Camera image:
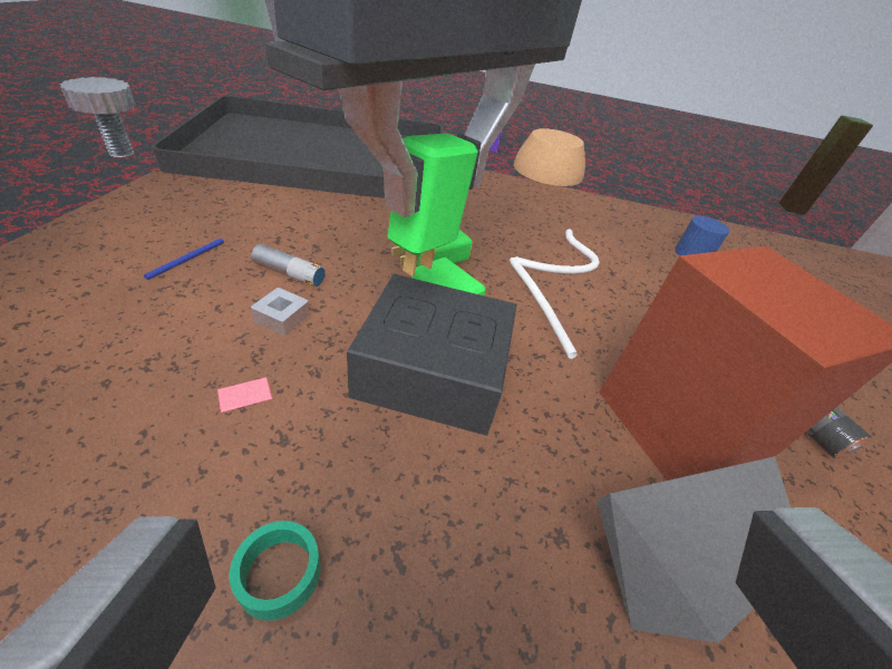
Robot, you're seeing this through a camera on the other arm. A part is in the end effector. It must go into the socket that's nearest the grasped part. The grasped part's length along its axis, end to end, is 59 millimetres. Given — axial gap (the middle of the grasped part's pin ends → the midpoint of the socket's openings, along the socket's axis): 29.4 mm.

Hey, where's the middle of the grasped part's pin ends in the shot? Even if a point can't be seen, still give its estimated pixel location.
(417, 269)

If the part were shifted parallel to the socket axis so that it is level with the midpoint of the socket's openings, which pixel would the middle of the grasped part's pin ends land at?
(412, 316)

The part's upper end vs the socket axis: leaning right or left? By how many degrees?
Right, 4°

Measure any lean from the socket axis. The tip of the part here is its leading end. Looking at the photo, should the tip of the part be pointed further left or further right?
It should be pointed further right.

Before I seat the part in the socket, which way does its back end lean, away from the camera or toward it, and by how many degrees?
Away from the camera, by 5 degrees.

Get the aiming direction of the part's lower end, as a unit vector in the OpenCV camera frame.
[-0.20, 0.77, 0.60]

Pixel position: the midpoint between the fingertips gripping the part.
(436, 195)

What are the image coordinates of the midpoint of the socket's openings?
(410, 315)

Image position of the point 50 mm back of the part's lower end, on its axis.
(437, 164)

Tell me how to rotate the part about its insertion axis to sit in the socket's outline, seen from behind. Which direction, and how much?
Counterclockwise, 26 degrees

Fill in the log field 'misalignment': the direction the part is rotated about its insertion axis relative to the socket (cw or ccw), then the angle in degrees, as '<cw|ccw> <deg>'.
cw 26
